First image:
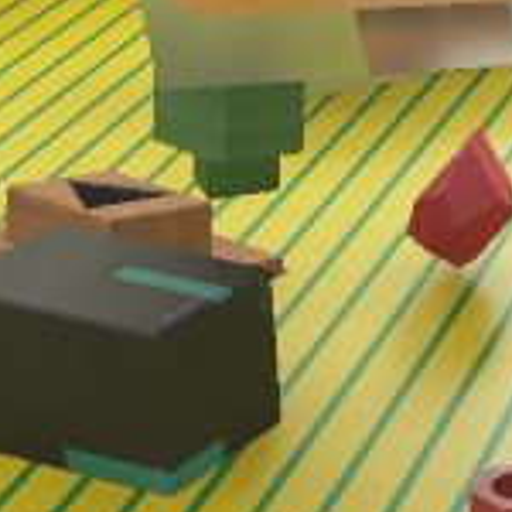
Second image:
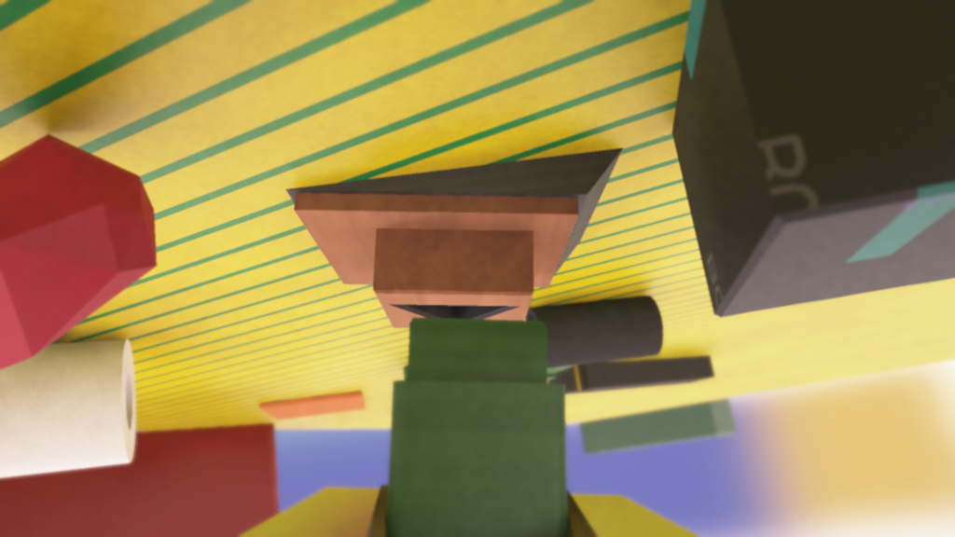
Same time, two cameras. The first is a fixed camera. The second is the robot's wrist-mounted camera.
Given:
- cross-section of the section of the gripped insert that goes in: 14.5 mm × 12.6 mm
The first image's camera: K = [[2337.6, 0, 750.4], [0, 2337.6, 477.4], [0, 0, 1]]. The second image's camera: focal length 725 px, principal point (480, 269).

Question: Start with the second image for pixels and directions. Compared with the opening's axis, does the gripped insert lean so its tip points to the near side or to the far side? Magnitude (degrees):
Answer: 0°
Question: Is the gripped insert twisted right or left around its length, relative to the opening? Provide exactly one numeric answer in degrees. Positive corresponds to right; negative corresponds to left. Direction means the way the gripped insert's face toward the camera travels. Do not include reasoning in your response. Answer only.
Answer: 3
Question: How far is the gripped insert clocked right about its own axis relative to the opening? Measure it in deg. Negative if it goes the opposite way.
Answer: 3
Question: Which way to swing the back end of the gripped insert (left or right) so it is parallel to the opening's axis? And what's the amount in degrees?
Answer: 0°
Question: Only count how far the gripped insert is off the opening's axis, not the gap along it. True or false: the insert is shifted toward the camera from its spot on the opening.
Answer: True
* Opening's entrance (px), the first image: (110, 193)
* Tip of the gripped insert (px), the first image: (226, 190)
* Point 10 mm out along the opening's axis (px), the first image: (111, 135)
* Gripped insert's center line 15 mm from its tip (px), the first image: (229, 96)
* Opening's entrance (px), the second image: (455, 313)
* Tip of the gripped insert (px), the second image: (476, 326)
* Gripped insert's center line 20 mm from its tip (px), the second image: (472, 515)
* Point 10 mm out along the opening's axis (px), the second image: (453, 378)
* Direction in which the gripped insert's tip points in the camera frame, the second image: [0.01, -0.96, 0.27]
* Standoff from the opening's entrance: 8 mm
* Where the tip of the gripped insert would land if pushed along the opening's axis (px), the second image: (477, 255)
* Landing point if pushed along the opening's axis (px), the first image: (224, 240)
